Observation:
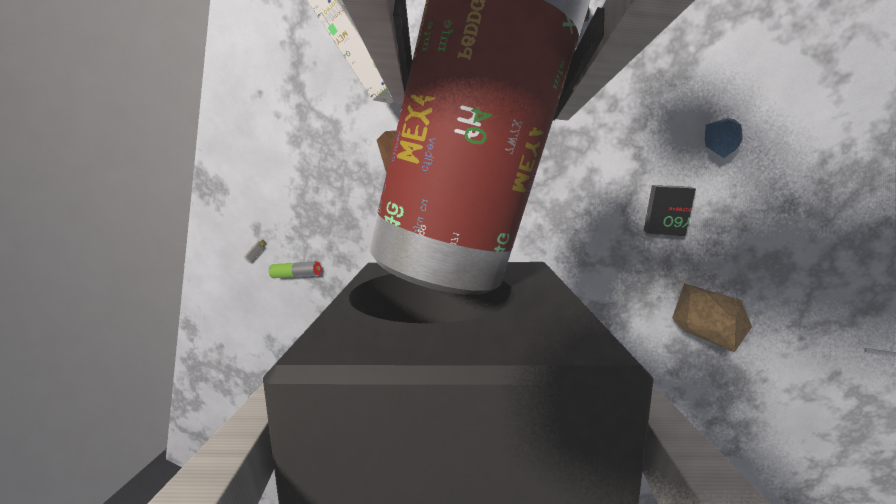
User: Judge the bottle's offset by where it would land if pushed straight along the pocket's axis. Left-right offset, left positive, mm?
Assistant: -0.7 mm
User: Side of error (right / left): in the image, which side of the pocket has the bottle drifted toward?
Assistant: Right
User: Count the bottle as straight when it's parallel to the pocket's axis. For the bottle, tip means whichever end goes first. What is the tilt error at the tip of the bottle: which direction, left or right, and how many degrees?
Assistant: Left, 16°
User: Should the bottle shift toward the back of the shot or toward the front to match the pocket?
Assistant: Toward the front
